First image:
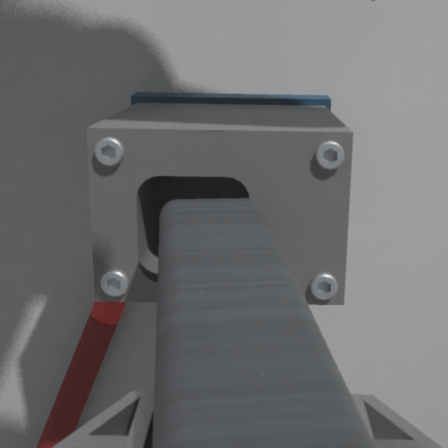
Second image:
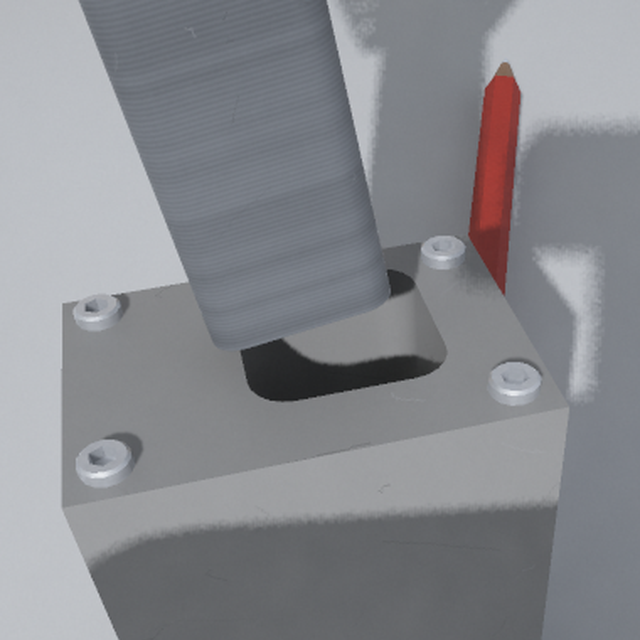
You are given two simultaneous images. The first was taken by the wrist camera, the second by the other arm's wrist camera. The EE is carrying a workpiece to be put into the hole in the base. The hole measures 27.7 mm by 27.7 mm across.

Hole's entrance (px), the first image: [193, 231]
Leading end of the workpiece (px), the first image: [212, 247]
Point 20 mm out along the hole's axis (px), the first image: [184, 257]
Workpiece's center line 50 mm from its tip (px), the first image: [232, 356]
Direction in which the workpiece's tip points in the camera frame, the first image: [-0.13, -0.30, 0.95]
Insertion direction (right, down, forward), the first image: [0.00, -0.25, 0.97]
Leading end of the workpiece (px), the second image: [291, 284]
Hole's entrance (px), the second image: [336, 330]
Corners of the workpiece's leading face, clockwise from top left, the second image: [199, 267], [358, 220], [397, 303], [215, 358]
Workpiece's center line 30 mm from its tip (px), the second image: [223, 59]
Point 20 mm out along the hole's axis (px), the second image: [322, 199]
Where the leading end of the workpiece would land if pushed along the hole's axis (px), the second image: [298, 329]
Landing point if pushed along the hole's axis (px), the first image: [214, 238]

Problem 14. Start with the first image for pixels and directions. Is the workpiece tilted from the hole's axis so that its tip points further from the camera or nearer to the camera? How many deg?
Nearer, 1°

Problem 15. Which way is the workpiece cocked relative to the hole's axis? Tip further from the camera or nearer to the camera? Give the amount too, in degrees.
Nearer, 1°

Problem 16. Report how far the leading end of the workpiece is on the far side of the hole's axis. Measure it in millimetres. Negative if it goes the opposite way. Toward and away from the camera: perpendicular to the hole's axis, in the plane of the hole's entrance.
0.5

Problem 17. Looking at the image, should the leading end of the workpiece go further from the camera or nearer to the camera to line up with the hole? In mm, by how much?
Nearer, 0.5 mm

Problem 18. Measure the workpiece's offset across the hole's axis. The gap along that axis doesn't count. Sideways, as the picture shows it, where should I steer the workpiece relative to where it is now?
Further left

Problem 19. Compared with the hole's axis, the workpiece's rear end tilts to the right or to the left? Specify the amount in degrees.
Right, 8°

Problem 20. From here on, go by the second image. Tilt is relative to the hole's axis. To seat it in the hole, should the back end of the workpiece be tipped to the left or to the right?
right

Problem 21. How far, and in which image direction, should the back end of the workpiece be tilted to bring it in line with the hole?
8° to the right
